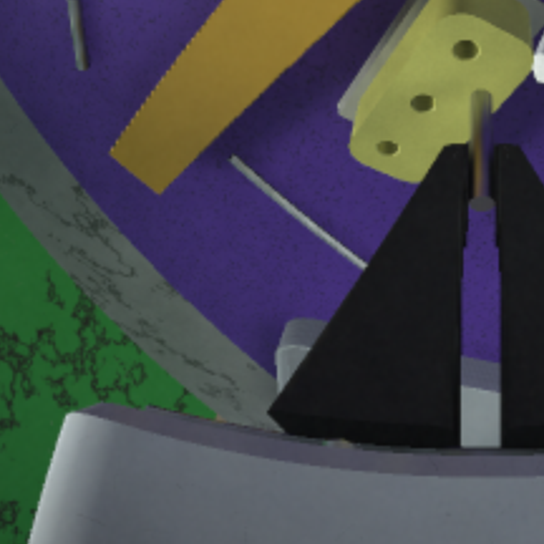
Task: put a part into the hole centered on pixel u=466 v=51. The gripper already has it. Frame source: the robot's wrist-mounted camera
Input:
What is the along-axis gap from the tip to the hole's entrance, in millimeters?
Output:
7 mm

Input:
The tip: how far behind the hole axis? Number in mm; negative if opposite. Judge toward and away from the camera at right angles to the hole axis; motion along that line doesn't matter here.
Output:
9

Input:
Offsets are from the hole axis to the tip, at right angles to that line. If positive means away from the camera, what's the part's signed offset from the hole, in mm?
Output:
+9 mm

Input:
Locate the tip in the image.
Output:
(481, 97)

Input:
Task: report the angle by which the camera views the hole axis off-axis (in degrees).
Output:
38°

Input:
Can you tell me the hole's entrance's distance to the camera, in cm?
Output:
14.9 cm

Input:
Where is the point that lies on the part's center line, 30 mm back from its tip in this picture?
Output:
(481, 193)

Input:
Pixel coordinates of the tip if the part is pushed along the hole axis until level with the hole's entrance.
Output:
(481, 78)

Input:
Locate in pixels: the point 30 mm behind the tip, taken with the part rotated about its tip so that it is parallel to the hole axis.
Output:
(480, 191)
